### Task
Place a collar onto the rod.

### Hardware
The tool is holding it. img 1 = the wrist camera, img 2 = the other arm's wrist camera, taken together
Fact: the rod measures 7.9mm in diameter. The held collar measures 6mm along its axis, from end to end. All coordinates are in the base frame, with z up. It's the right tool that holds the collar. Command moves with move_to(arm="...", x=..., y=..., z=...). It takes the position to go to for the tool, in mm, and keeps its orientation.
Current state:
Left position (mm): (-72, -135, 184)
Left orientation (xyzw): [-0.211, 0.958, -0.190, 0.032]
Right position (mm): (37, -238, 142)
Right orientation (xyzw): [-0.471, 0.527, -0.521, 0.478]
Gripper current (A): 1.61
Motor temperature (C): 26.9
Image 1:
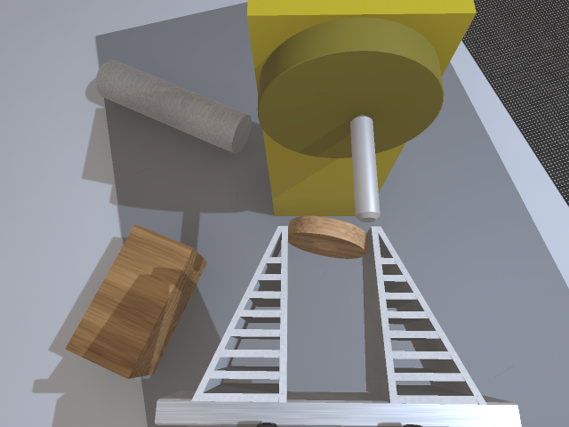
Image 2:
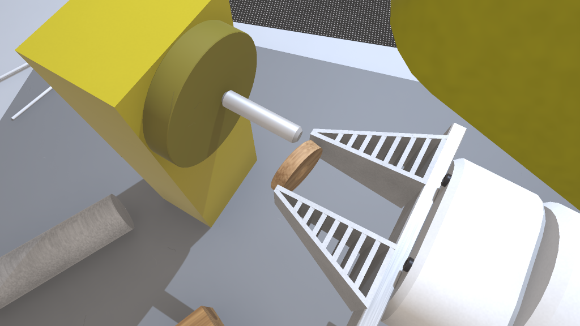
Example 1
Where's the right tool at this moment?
(37, -238, 142)
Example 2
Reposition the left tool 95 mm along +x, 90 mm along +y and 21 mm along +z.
move_to(arm="left", x=23, y=-45, z=205)
